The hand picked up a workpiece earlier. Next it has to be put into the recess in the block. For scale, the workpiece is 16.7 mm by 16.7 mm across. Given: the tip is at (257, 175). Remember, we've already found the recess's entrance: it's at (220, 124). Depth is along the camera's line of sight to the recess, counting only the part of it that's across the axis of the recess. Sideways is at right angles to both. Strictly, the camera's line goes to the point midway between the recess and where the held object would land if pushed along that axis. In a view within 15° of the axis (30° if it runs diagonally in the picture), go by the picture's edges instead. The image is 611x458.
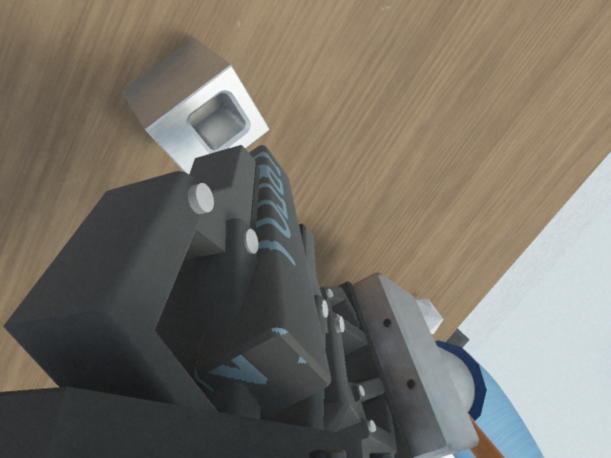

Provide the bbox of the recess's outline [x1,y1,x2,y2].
[187, 91, 249, 154]
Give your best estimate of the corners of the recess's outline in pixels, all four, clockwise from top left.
(187, 120), (226, 91), (249, 127), (214, 154)
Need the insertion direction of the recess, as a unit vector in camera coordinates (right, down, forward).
[-0.51, -0.56, 0.65]
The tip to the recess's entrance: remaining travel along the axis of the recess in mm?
33.9 mm
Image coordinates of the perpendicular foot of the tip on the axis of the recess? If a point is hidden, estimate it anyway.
(258, 163)
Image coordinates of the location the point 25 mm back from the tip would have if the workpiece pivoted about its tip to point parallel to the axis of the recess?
(293, 214)
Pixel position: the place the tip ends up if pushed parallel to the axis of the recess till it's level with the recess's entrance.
(220, 134)
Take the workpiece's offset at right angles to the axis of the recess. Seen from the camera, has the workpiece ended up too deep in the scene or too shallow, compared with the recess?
Too deep
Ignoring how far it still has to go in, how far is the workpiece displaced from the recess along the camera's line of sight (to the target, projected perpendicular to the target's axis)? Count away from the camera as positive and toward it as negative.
+3.3 mm
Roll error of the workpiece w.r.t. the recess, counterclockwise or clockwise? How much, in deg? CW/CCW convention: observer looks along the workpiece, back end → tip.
3° counterclockwise
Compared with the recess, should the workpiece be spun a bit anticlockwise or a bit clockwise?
clockwise
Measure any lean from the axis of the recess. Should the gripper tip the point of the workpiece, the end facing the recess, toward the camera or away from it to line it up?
Toward the camera
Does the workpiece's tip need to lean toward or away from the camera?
It needs to lean toward the camera.
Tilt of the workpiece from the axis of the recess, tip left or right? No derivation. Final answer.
Right
